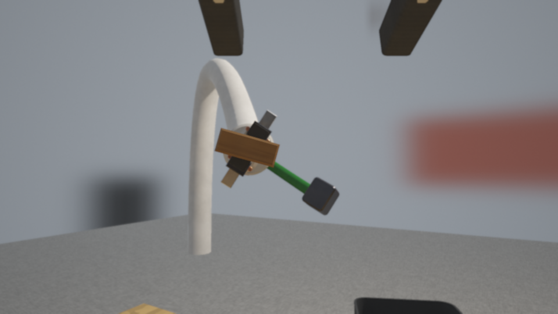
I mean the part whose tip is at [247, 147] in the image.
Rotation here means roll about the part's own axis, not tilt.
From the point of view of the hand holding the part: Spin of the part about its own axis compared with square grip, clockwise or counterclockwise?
clockwise
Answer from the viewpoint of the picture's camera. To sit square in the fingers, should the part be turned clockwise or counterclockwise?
clockwise
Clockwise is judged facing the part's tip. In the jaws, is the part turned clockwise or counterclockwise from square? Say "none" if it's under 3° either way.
counterclockwise
